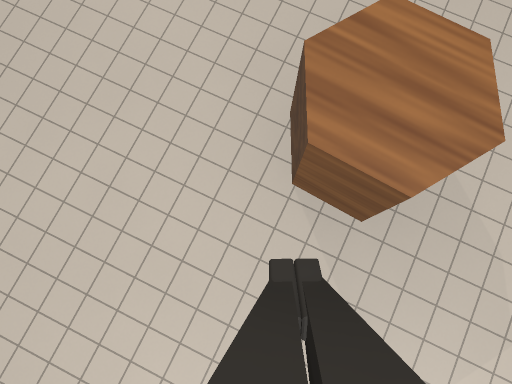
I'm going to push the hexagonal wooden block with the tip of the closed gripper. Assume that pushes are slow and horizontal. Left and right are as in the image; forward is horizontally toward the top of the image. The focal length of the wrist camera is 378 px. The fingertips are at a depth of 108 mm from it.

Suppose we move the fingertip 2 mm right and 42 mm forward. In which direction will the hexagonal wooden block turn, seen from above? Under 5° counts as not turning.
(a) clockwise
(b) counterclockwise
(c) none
a

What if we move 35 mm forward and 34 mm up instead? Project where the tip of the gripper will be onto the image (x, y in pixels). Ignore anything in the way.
(304, 102)

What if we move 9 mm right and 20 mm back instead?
(328, 341)
